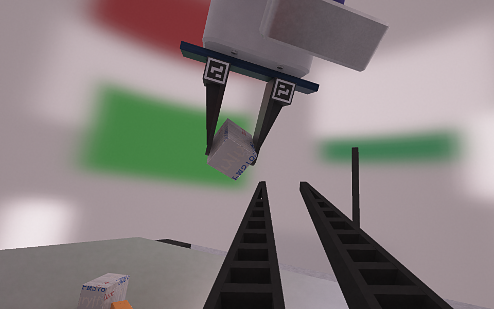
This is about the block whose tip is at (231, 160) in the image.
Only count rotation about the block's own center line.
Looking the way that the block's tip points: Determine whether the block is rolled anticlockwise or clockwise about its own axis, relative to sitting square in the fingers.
Anticlockwise
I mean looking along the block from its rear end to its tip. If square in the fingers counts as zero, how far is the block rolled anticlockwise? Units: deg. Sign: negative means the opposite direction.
22
